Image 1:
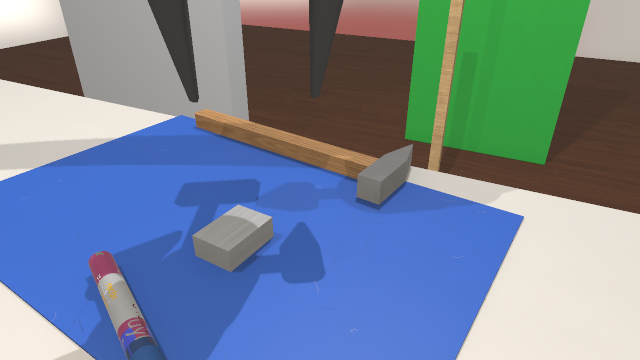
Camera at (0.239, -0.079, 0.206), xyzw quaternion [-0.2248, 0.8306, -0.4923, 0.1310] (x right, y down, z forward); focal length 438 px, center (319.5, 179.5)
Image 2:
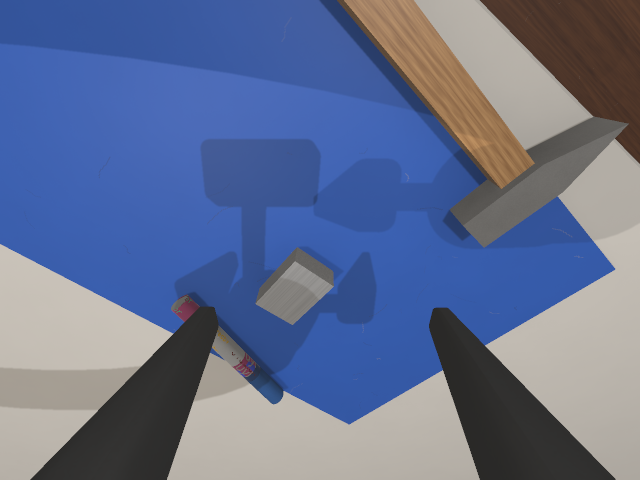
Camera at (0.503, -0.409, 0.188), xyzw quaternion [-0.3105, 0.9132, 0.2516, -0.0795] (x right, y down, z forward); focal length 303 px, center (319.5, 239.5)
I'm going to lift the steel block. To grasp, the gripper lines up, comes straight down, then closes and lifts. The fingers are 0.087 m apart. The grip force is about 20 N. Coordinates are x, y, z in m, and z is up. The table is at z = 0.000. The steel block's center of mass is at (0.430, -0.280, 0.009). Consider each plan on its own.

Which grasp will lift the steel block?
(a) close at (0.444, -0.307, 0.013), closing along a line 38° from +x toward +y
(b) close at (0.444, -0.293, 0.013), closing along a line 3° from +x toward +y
(b)

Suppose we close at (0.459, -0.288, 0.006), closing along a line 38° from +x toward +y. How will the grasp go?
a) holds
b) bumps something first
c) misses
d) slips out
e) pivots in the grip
d

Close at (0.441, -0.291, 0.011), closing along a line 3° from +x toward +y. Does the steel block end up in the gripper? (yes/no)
yes
